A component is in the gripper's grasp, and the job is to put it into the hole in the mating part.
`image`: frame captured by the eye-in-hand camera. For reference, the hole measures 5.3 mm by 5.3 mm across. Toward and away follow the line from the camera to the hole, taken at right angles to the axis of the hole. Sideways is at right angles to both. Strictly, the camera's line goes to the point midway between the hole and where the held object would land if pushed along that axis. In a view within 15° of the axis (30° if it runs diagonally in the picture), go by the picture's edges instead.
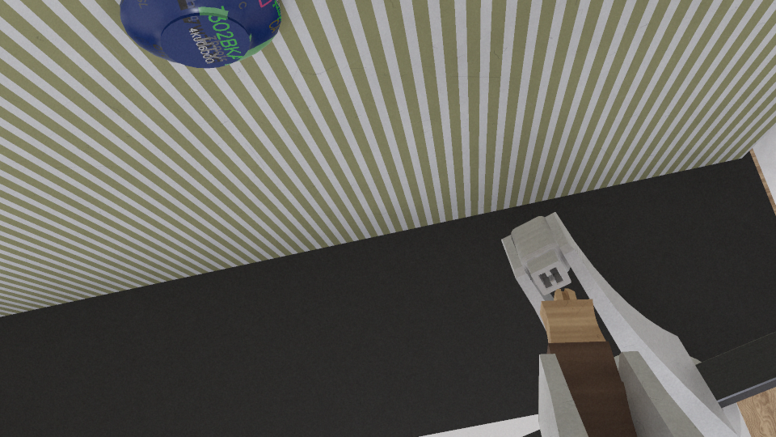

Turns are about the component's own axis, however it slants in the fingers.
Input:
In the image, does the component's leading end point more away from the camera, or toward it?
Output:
Away
